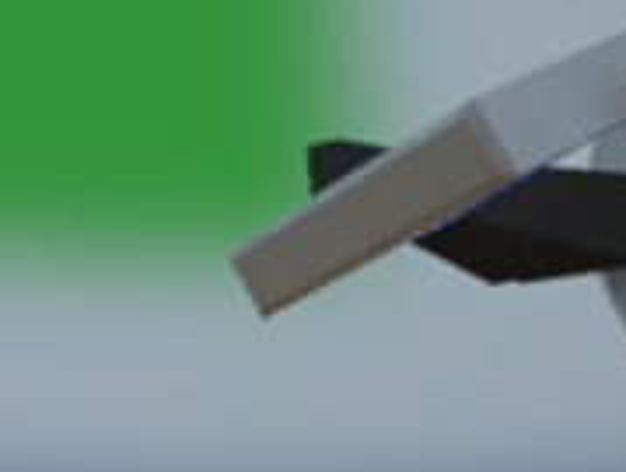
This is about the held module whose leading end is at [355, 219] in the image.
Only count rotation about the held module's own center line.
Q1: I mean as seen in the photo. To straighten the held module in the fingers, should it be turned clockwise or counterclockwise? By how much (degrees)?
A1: clockwise, 16°
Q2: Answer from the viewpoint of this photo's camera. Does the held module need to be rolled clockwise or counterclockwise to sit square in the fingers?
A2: clockwise
